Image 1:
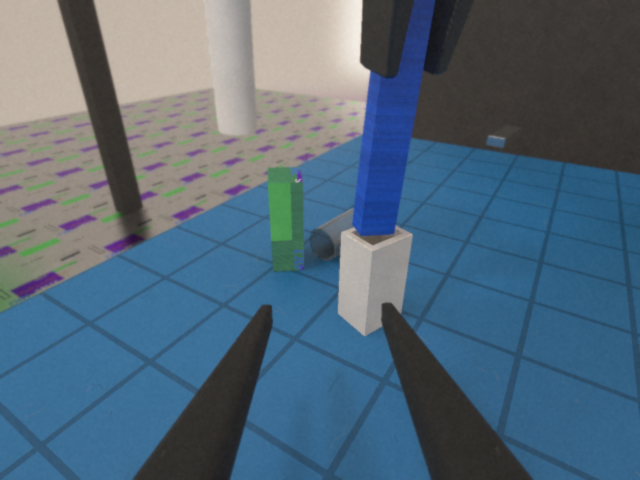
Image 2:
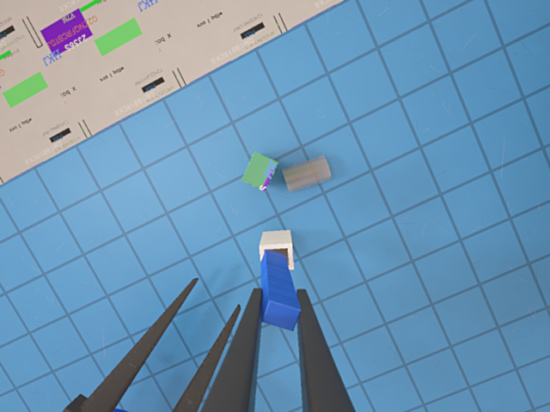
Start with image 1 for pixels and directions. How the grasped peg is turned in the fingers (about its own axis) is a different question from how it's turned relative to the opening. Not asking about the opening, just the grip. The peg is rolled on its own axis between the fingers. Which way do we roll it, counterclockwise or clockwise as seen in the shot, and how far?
Counterclockwise, 18.4°

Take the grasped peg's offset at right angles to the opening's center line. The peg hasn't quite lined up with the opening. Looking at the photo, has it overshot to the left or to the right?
It has overshot to the left.

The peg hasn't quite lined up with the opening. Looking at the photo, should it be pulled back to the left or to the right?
It should be pulled back to the right.

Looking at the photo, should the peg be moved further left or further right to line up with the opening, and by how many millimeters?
Further right, 2 mm

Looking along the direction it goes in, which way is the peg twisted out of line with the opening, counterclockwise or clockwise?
It's twisted 23.1° clockwise out of line.

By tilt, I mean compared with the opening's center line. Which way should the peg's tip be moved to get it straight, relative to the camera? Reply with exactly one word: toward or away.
away

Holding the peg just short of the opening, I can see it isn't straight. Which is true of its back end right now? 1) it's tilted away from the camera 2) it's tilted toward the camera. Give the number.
1

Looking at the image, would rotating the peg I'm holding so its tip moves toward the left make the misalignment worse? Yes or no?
Yes

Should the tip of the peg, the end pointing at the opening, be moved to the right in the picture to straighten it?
Yes

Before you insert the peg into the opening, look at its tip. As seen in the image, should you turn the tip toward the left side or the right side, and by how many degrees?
The right side, 2.8 degrees

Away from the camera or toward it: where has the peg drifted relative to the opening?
Toward it

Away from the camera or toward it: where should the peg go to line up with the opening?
Away from it
